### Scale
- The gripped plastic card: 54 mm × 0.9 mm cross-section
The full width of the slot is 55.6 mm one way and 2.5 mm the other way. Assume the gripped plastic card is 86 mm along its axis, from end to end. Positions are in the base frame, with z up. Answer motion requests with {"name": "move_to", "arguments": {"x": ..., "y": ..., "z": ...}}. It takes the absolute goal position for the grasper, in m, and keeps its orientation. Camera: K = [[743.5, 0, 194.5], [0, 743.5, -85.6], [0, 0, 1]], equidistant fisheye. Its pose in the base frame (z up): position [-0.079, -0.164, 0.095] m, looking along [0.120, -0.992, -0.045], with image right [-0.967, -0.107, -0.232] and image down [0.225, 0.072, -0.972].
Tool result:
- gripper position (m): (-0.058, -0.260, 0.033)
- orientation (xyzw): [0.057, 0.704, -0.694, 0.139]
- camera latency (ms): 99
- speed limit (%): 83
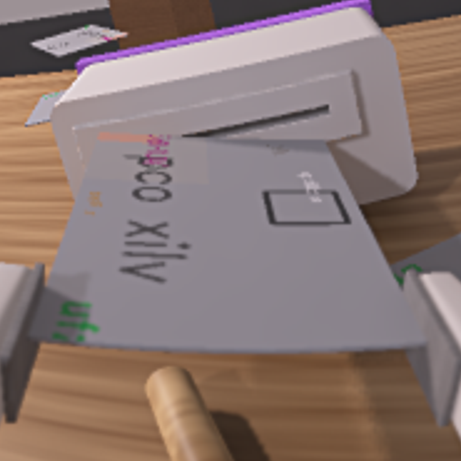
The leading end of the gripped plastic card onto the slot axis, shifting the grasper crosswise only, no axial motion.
{"name": "move_to", "arguments": {"x": -0.059, "y": -0.260, "z": 0.033}}

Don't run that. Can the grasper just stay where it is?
{"name": "move_to", "arguments": {"x": -0.058, "y": -0.260, "z": 0.033}}

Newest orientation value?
[0.057, 0.704, -0.694, 0.139]
